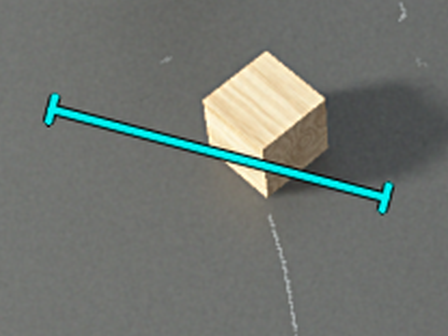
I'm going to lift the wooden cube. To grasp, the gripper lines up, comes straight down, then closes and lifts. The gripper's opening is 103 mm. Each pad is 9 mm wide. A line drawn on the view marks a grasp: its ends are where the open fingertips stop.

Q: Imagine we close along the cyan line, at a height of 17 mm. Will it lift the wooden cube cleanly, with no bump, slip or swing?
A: No.
